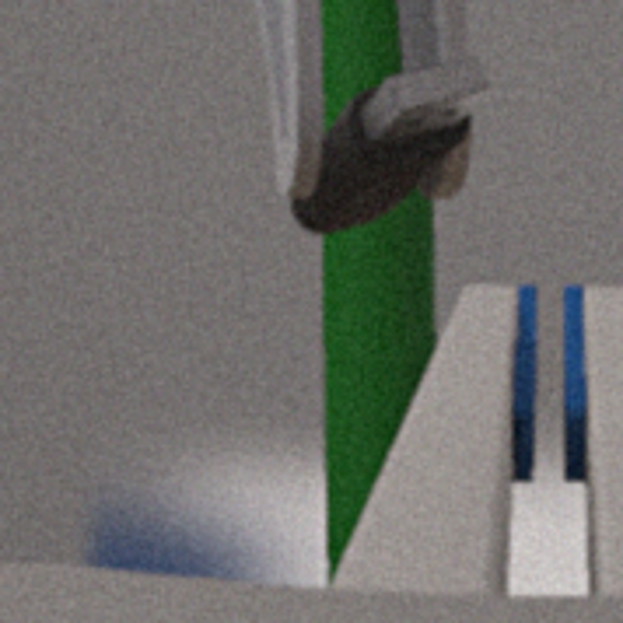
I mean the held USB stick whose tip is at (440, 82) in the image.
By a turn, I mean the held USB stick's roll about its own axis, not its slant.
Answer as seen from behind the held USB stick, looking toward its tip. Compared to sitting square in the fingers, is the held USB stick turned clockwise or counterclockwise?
clockwise

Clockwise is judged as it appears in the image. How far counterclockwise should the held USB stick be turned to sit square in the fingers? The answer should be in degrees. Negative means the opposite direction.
-18

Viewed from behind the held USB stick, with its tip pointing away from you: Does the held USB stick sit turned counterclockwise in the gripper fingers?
no
